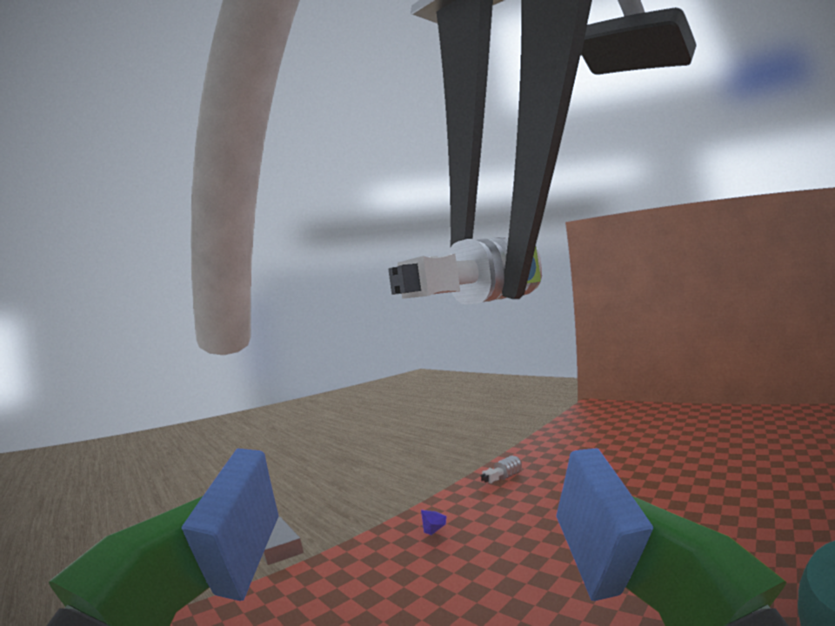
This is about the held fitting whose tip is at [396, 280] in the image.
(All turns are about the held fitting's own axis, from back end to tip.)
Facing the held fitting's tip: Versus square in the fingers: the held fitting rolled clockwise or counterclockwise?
counterclockwise
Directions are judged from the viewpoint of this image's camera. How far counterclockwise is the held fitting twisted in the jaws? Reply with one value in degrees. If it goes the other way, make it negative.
15
